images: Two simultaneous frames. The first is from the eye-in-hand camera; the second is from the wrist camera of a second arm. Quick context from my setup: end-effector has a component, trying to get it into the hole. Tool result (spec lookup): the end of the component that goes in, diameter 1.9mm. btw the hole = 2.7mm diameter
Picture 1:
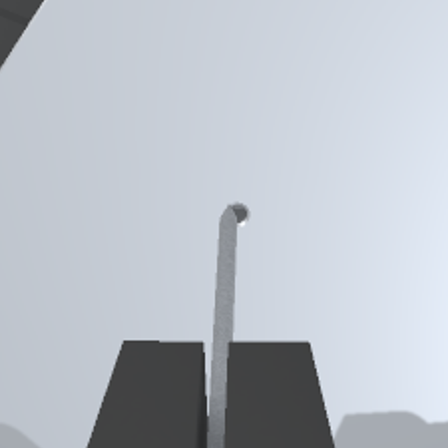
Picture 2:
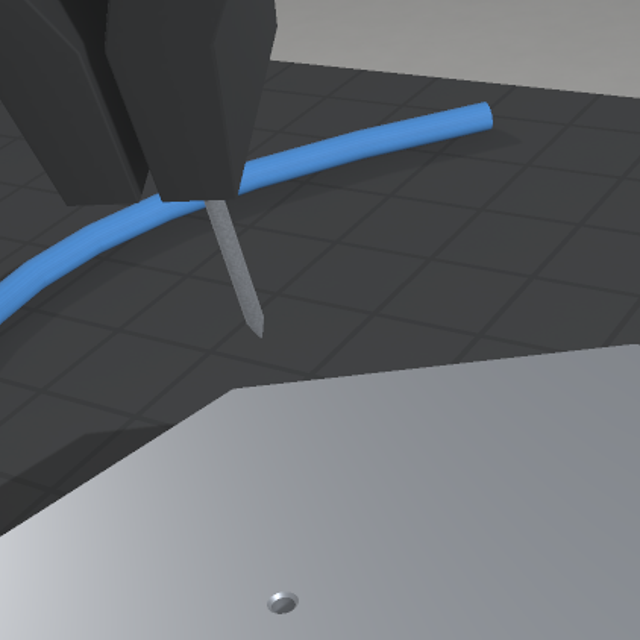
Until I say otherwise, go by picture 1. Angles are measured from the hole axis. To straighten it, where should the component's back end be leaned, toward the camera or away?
It should be leaned toward the camera.
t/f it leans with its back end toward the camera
false
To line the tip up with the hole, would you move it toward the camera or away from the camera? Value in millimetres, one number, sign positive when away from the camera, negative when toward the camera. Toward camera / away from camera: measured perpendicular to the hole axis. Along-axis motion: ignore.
10.0
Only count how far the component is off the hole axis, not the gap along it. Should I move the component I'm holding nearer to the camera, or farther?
I should move it farther.
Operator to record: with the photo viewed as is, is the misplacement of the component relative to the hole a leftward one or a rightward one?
Leftward
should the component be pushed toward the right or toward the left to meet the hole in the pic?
toward the right
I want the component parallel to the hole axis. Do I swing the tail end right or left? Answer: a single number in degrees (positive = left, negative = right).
2
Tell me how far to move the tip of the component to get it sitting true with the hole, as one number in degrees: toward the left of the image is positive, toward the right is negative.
-2°
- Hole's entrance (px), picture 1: [236, 214]
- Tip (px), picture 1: [229, 205]
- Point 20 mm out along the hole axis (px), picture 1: [232, 264]
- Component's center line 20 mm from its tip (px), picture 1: [223, 325]
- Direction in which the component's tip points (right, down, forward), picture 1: [0.00, -0.48, 0.88]
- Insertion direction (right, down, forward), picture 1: [0.00, -0.18, 0.98]
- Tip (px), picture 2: [260, 337]
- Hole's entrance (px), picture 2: [282, 602]
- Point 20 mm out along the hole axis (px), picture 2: [254, 459]
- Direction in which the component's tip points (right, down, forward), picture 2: [0.17, 0.62, 0.76]
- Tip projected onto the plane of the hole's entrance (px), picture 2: [299, 544]
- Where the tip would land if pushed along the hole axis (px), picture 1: [235, 143]
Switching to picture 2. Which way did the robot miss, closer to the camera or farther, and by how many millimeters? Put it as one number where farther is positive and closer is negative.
+9.5 mm
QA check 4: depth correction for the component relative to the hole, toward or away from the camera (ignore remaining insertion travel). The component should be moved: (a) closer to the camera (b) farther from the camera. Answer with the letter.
a
